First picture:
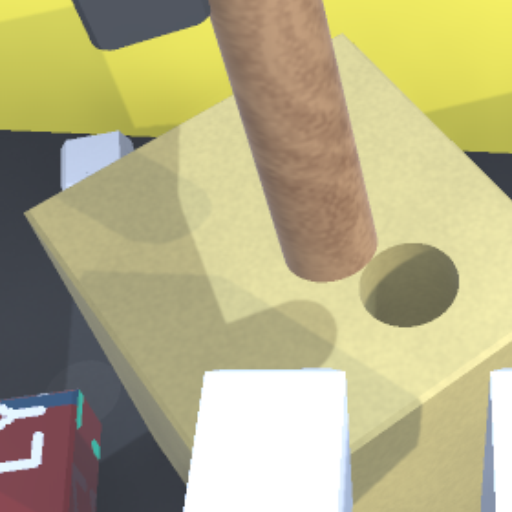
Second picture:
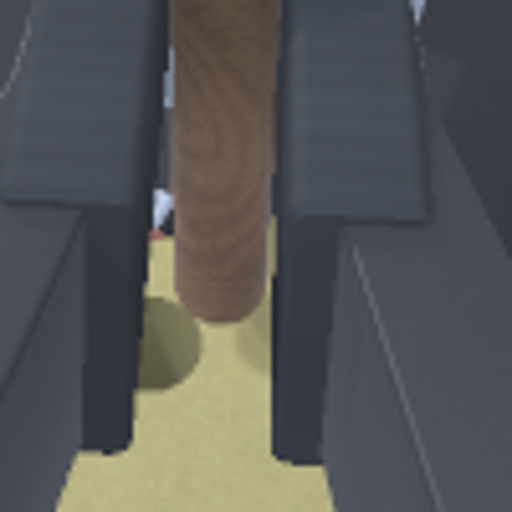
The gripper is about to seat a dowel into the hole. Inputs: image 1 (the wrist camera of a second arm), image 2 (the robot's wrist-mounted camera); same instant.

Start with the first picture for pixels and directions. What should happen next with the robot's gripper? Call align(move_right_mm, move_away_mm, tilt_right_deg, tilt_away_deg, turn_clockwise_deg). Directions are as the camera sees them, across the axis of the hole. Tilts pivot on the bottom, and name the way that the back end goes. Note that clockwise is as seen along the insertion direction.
align(6.9, 0.9, 0, -9, 0)
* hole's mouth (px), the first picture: x=409, y=284
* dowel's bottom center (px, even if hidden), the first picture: x=332, y=251
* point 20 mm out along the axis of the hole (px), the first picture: x=385, y=167
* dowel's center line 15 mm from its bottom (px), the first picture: x=301, y=139
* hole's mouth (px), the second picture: x=150, y=343
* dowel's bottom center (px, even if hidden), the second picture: x=220, y=282
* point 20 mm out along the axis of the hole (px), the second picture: x=152, y=213
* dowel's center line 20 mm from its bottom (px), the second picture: x=222, y=172
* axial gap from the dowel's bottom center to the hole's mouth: 10.1 mm
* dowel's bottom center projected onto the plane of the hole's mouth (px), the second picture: x=217, y=345
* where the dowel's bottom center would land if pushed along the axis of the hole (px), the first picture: x=347, y=306
